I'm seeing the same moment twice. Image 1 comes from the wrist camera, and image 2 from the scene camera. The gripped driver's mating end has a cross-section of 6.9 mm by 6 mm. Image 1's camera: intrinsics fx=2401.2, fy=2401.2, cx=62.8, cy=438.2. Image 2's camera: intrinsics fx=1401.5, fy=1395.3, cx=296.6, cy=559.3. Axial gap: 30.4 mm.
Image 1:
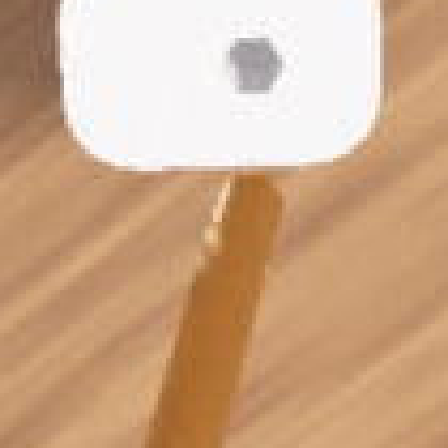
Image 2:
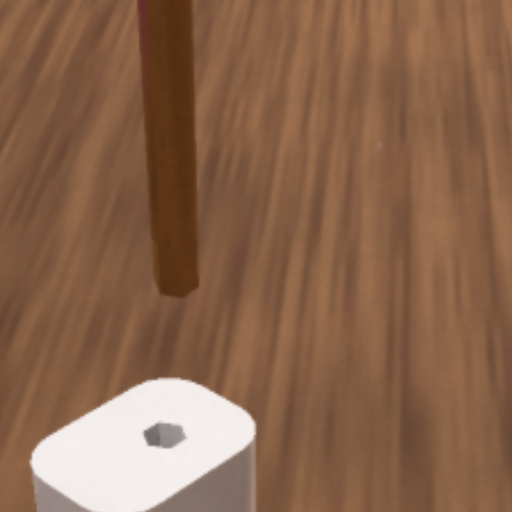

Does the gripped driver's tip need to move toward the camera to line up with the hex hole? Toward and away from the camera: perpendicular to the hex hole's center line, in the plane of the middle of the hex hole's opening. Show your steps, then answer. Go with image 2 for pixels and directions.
Image 2: tip at (176, 285), hex hole at (164, 435)
Image 1: tip at (251, 197), hex hole at (252, 65)
Let g be the gap along the axis, d the offset away from image 2's camera, and s the offset to the right in image 2
s ≈ 2.8 mm
In image 2 it looks 22.4 mm out along the axis: 0.8 g + 0.61 d = 22.4
In image 1 it looks 13.5 mm out along the axis: 0.32 g - 0.72 d + 0.61 s = 13.5
Solving: g = 30.2 mm, d = -2.9 mm
So: No
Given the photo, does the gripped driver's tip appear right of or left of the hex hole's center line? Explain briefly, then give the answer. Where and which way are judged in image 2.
Tip at (176, 285), hex hole at (164, 435)
Gap along the axis ≈ 30.4 mm
Pushed straight in, it lands at (182, 445)
Its miss has a component of 17.2 px right
Scale that way ≈ 6.07 px/mm
Offset = 17.2 / 6.07 = 2.8 mm
So: Right
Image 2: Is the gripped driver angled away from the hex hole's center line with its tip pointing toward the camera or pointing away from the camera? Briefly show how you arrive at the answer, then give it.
Tip at (176, 285)
30 mm back along its center line: (169, 114)
If it were straight, that would be at (169, 93)
The difference has a component of 17.6 px toward the camera
At about 3.23 px/mm, that's 17.6 / 3.23 = 5.4 mm
Its tail end leans asin(5.4 / 30) = 10° that way, so its tip points away from the camera
So: Away
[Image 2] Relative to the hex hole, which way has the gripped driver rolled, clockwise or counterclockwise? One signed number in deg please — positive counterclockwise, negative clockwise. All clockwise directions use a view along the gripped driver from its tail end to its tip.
0
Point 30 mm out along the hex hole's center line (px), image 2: (157, 277)
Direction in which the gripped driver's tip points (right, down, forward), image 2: [-0.04, 0.60, 0.80]
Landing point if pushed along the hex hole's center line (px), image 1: (254, 99)
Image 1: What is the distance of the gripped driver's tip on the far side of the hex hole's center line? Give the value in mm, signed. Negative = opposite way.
4.0
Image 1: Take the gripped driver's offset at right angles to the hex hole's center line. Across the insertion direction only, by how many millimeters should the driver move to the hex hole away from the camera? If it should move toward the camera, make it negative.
-4.0 mm
